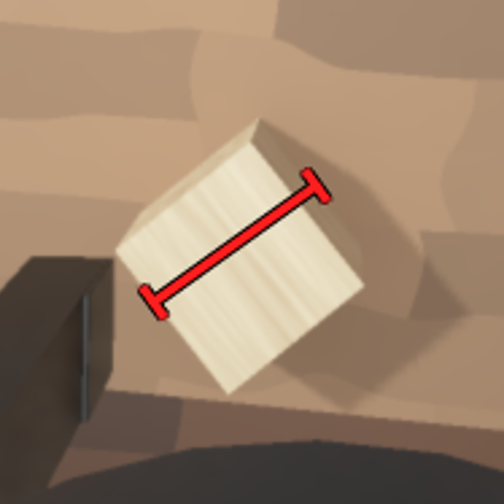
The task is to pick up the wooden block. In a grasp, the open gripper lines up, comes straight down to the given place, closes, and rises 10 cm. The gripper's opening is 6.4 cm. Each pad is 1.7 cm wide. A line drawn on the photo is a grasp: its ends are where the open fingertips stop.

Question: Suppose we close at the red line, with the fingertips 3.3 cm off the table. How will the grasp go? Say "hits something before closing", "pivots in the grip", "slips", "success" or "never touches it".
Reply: success
